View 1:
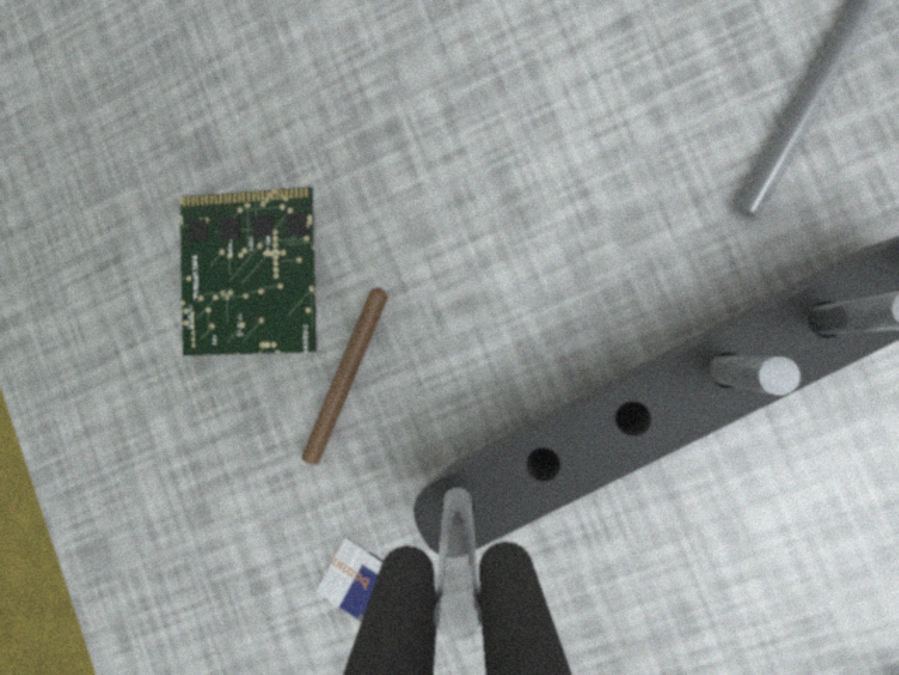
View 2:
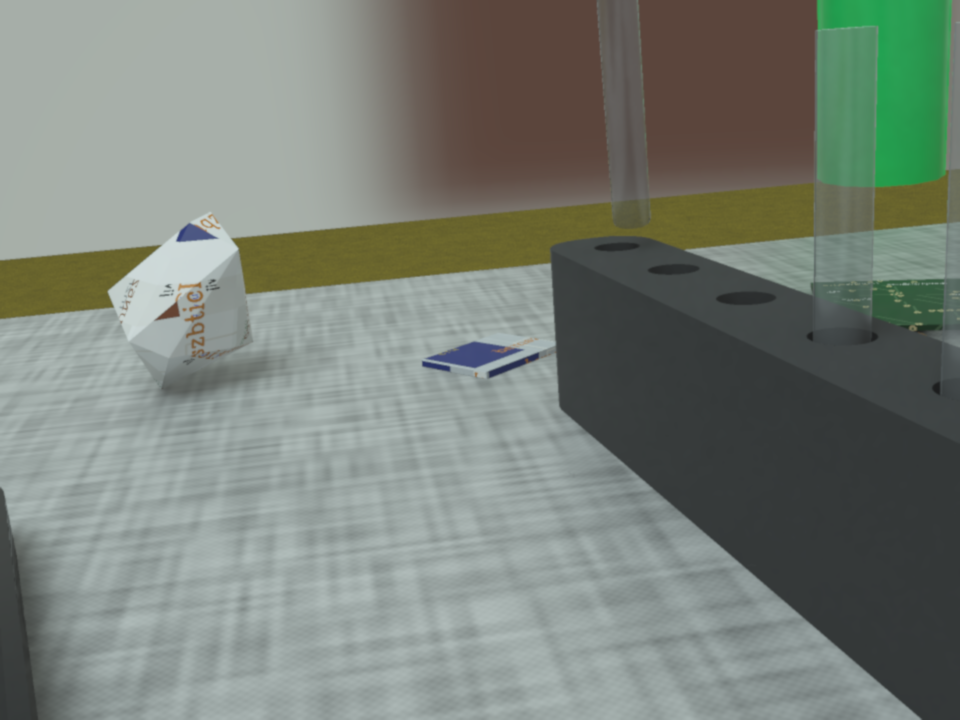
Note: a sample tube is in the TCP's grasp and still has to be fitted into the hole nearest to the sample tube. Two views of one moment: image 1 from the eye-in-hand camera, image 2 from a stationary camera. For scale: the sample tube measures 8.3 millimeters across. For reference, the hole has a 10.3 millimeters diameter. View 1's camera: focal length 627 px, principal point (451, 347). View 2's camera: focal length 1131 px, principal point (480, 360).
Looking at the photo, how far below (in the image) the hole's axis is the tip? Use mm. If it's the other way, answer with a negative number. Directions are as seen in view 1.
-3.6
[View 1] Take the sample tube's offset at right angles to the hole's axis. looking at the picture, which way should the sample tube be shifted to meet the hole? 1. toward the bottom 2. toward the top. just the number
1
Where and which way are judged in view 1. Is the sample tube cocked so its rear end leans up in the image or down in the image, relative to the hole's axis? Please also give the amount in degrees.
0°
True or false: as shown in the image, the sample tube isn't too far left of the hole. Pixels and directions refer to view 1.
True
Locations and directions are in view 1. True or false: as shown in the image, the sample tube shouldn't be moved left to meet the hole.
False
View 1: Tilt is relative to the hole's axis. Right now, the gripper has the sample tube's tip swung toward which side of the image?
Left
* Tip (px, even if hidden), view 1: (457, 500)
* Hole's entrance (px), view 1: (457, 508)
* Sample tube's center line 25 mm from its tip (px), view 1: (457, 524)
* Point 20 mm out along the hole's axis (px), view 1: (445, 525)
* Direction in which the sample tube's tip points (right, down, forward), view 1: [0.01, 0.00, 1.00]
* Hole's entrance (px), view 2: (617, 246)
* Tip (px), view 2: (632, 223)
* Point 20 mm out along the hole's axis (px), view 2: (613, 157)
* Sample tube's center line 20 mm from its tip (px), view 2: (626, 134)
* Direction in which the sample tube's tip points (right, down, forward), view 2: [0.12, 0.90, 0.43]
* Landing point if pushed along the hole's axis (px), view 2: (632, 247)
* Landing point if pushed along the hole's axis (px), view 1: (460, 496)
